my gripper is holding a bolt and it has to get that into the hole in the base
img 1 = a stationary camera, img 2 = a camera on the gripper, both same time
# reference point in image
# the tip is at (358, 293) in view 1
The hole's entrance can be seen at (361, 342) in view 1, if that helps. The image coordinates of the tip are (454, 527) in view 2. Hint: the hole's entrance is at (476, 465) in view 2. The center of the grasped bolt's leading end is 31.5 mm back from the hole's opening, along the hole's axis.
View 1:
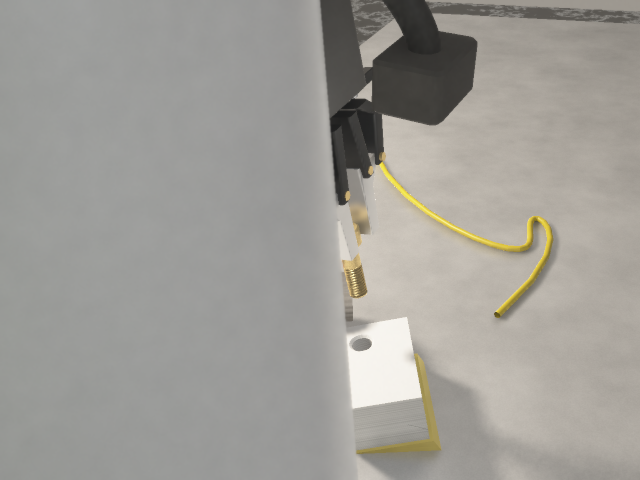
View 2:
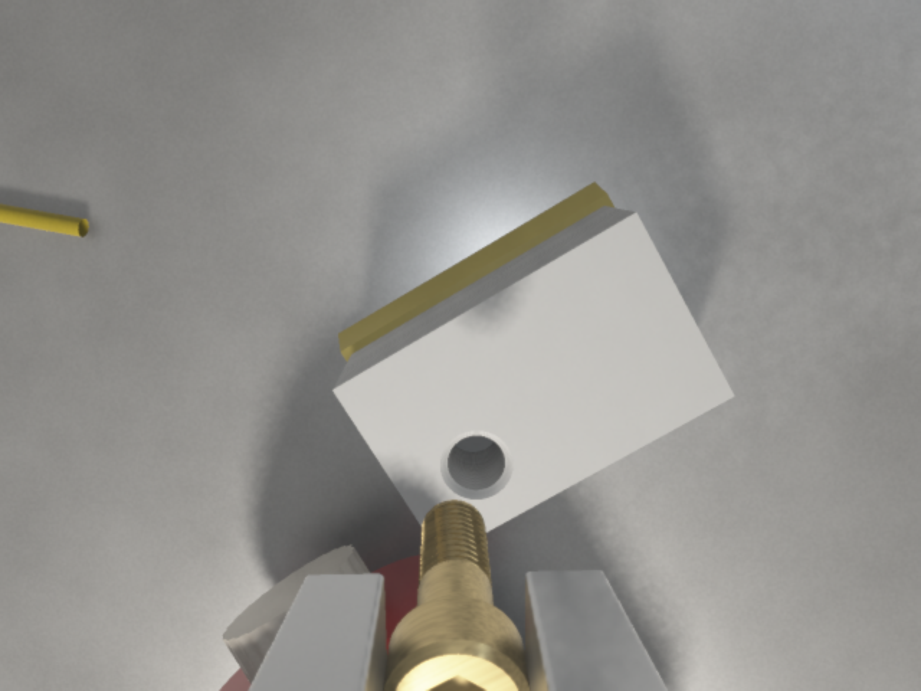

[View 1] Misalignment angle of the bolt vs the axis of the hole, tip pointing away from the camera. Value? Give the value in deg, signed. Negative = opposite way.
0
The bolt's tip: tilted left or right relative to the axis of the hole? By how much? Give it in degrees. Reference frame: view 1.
0 deg
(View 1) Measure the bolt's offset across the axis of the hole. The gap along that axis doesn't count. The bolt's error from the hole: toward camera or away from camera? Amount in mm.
Away from camera, 2 mm.
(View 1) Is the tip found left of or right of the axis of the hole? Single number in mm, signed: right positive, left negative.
5
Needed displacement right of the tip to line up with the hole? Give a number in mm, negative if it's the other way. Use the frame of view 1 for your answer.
-5
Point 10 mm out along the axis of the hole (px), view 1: (358, 328)
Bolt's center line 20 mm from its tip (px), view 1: (351, 262)
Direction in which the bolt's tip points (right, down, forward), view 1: [0.21, 0.84, 0.50]
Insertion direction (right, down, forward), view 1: [0.21, 0.84, 0.50]
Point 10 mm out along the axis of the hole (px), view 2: (478, 486)
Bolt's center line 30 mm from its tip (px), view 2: (455, 645)
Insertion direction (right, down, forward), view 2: [-0.01, -0.21, 0.98]
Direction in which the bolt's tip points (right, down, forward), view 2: [-0.01, -0.21, 0.98]
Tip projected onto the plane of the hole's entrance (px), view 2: (453, 454)
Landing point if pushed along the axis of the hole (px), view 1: (368, 338)
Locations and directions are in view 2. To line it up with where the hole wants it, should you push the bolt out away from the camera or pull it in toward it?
Push out
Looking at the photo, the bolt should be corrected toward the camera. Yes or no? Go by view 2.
No
